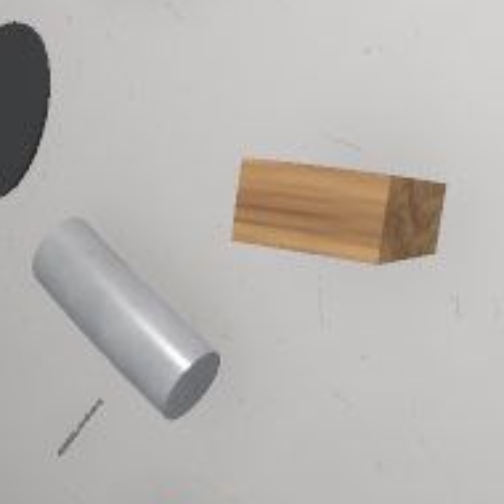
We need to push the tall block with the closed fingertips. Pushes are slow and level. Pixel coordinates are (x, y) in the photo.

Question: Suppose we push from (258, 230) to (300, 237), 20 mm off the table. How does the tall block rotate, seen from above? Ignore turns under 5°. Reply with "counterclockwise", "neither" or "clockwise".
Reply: counterclockwise
